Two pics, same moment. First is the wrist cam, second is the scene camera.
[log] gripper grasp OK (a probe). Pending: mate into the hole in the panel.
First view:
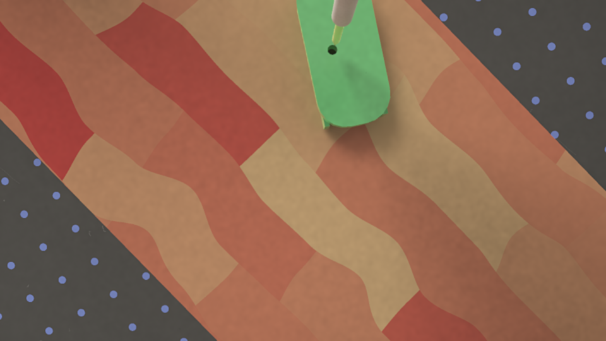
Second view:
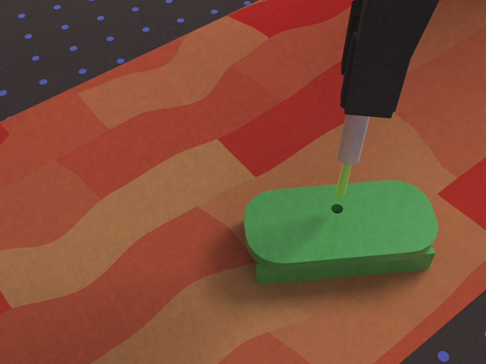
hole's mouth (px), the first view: (332, 49)
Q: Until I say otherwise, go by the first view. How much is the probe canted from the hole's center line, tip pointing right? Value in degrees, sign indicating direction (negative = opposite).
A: -1
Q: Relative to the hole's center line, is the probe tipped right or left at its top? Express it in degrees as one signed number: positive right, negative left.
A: 1
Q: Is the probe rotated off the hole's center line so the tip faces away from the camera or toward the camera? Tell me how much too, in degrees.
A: toward, 1°
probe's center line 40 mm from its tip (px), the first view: (344, 5)
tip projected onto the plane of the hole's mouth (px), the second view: (336, 209)
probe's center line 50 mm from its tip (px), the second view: (355, 127)
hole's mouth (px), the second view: (337, 208)
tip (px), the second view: (338, 200)
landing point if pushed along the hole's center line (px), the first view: (333, 50)
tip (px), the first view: (334, 44)
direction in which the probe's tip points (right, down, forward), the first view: [0.00, 0.00, 1.00]
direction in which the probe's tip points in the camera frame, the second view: [-0.01, 0.62, 0.79]
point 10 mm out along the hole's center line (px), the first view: (333, 43)
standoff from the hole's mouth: 7.6 mm
